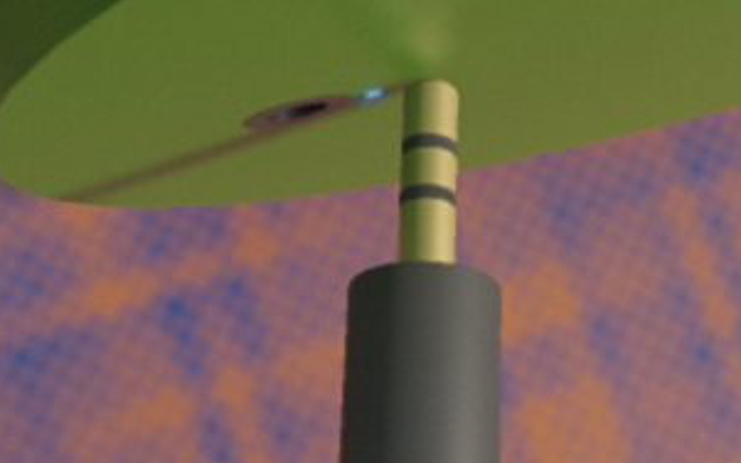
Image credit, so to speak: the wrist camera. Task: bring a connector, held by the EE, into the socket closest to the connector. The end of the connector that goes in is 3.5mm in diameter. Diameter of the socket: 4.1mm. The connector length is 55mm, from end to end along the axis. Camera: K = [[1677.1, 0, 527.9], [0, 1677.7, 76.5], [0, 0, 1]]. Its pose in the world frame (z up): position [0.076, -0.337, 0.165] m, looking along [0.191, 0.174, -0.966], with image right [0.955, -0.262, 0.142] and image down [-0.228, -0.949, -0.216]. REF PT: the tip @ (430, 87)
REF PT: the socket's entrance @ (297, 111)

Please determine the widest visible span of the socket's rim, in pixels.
64
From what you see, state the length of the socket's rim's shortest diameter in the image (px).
12
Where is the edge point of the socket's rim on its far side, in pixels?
(300, 116)
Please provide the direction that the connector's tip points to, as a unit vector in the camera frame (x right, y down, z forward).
[0.00, -0.87, 0.48]
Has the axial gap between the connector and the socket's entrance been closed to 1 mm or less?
Yes
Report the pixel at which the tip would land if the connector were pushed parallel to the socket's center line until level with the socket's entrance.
(428, 77)
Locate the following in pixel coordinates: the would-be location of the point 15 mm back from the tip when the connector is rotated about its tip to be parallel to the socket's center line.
(490, 313)
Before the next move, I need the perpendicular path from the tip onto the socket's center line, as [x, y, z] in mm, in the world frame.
[-8.6, 0.0, -0.9]
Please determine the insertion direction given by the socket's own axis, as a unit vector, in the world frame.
[0.00, 1.00, 0.00]
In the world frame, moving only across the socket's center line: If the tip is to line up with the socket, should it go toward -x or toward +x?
-x
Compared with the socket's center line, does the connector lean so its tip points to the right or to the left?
Right
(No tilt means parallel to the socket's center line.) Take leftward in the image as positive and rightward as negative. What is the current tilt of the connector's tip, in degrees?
-15°
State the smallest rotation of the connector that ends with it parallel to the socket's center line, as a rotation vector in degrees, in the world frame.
[16, 0, 17]
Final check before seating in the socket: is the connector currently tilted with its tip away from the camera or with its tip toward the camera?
It is tilted with its tip 18° away from the camera.
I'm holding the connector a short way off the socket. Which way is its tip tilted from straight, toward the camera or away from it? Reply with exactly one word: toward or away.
away
